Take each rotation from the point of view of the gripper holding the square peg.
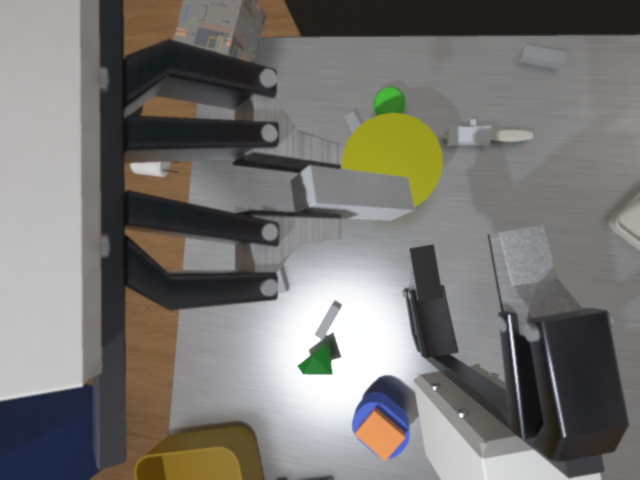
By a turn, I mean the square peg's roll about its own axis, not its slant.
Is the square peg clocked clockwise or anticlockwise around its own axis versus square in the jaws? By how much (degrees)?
14° anticlockwise
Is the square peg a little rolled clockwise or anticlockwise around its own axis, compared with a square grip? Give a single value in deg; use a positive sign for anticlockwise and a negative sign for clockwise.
14
